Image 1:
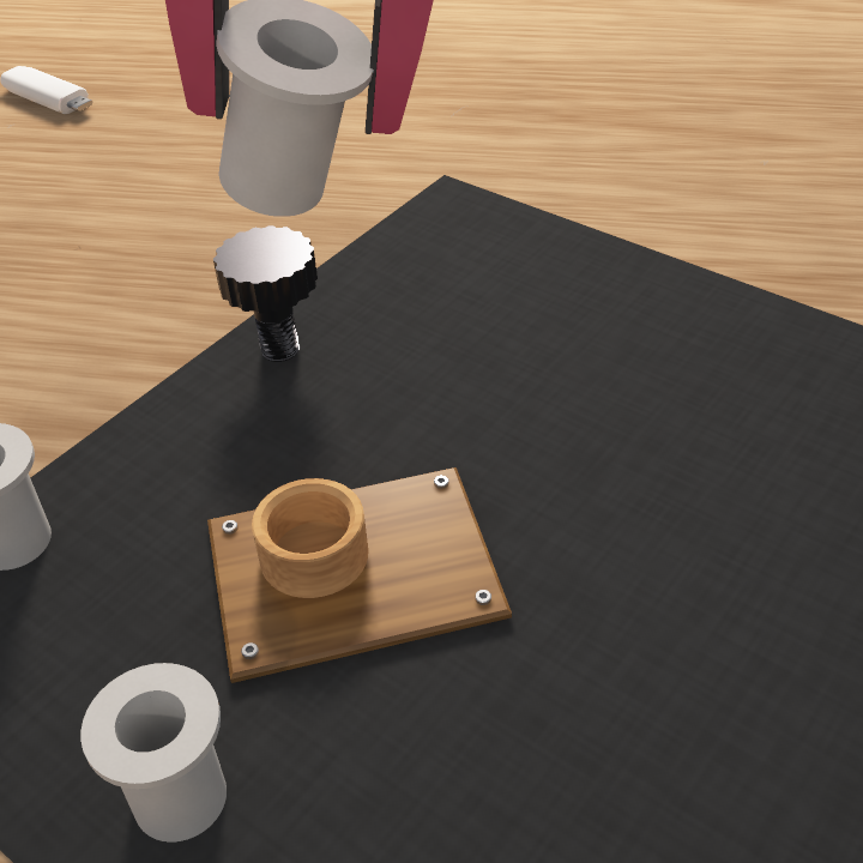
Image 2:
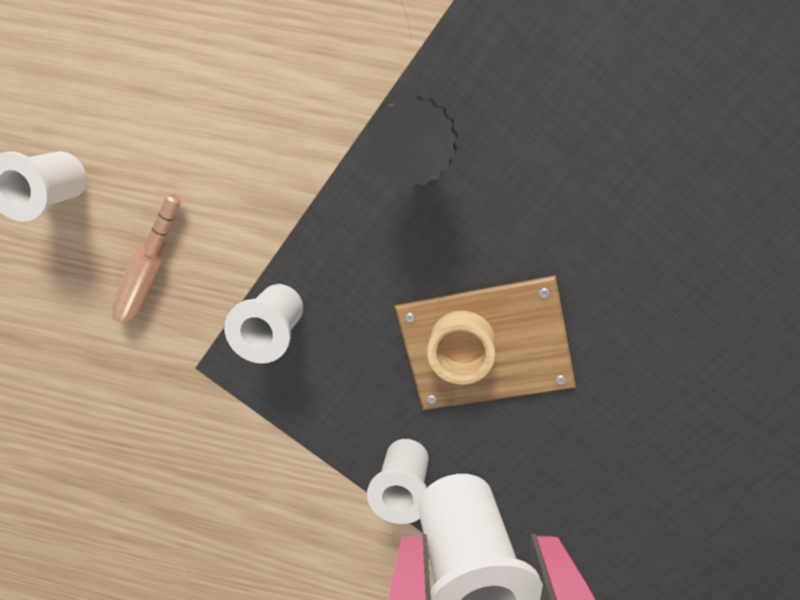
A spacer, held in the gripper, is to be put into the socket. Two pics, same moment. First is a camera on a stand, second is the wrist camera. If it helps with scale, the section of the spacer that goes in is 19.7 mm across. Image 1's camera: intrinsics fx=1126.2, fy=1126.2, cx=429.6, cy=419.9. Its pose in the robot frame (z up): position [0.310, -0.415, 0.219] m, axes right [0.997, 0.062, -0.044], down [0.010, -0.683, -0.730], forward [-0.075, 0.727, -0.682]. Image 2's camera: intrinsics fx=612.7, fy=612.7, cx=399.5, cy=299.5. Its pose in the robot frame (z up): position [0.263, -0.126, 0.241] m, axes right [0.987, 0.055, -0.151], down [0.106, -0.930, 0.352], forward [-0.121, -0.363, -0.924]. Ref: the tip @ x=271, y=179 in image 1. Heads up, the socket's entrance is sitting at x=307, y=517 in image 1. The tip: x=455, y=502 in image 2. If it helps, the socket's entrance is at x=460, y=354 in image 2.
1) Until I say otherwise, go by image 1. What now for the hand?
Tilt the spacer's rear end 15° left and 12° to the far side, pivoting on its tip. Shift the spacer 4.3 mm left and 1.0 mm to the near side. Then slide it straight in.
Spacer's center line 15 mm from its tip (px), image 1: x=284, y=115
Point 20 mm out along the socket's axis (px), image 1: x=297, y=459
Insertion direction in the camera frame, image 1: [0.04, 0.73, 0.68]
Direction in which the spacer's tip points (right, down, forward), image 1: [-0.25, 0.60, 0.76]
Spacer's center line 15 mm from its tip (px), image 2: x=469, y=549
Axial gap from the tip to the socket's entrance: 92.2 mm
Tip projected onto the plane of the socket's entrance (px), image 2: x=470, y=351
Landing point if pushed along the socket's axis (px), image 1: x=324, y=511
